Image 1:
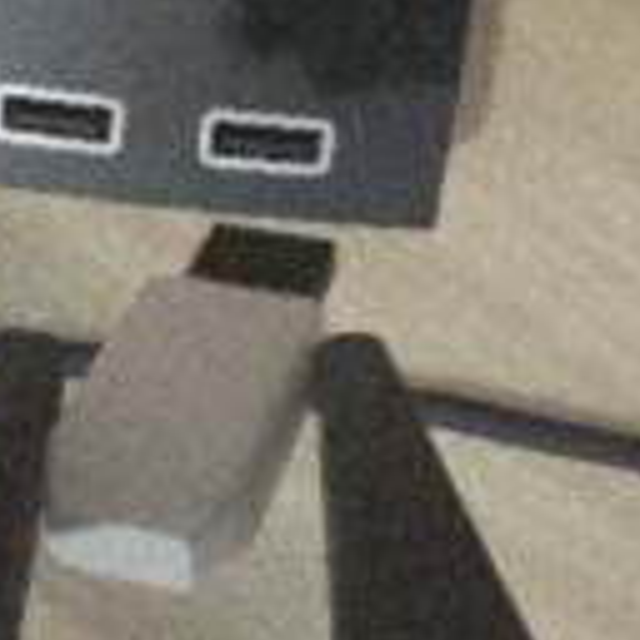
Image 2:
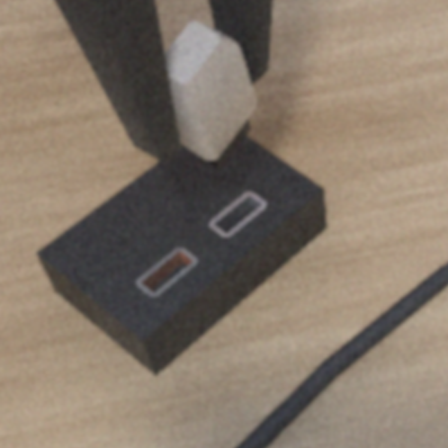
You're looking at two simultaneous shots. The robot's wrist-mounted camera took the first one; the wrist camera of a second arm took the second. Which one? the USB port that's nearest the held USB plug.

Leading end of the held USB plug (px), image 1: [275, 246]
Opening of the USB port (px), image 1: [266, 143]
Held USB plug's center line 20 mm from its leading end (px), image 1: [207, 381]
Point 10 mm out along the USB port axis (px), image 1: [267, 182]
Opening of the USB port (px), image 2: [238, 214]
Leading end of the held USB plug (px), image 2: [228, 144]
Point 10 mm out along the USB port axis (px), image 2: [232, 186]
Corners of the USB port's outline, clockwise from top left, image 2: [212, 224], [249, 194], [263, 204], [226, 234]
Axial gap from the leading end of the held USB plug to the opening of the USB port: 23.8 mm
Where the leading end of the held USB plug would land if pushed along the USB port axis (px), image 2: [240, 213]
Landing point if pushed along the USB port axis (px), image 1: [271, 146]

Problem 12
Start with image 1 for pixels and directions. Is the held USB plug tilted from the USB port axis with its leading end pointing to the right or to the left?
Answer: Right

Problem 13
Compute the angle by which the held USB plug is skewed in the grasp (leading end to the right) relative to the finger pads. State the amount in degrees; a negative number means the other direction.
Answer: 17

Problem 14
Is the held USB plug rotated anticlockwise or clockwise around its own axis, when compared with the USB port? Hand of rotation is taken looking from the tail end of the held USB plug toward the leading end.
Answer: Anticlockwise

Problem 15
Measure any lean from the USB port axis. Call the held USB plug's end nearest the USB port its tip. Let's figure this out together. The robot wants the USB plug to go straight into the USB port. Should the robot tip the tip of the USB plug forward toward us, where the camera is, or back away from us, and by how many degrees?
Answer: Back away from us, 10 degrees.

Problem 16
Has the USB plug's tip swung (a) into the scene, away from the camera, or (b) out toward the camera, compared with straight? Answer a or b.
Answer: b

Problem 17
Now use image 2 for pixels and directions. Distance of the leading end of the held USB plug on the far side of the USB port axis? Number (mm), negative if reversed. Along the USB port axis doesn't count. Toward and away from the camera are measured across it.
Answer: 0.1
